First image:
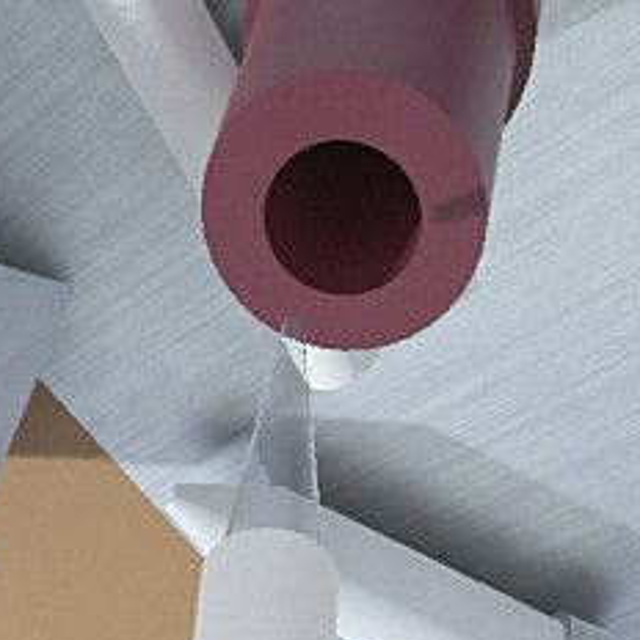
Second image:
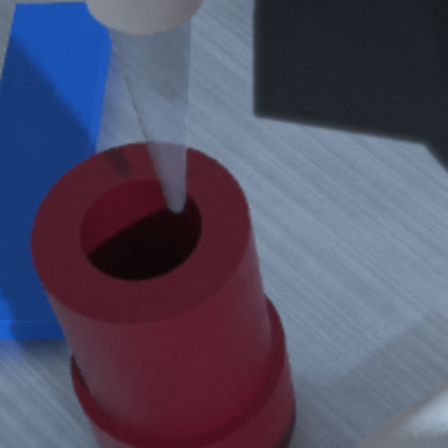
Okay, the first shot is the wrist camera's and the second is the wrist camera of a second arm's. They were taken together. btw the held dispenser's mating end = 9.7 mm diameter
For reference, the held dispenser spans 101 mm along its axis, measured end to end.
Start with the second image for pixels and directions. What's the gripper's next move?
Tilt the held dispenser's rear end 4° left and 5° towards the camera, pivoting on its leading end. Shift the held dispenser 5 mm left and 4 mm away from the camera. Then push it straight in.

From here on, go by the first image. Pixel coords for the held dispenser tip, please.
[293, 323]

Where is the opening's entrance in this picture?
[342, 221]

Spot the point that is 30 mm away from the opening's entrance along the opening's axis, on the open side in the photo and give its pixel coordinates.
[294, 412]

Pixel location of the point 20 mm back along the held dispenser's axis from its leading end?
[280, 464]

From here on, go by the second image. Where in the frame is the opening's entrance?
[141, 229]

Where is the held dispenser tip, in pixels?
[176, 206]

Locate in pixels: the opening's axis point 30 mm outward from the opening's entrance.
[97, 83]

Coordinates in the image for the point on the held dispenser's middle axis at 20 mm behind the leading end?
[159, 92]

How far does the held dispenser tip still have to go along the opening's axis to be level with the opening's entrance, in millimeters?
9 mm

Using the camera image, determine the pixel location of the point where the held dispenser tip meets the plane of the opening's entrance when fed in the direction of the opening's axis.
[186, 244]

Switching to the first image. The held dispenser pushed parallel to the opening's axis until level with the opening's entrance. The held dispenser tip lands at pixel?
[307, 271]

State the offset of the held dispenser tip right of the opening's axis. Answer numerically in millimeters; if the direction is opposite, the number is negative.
-2
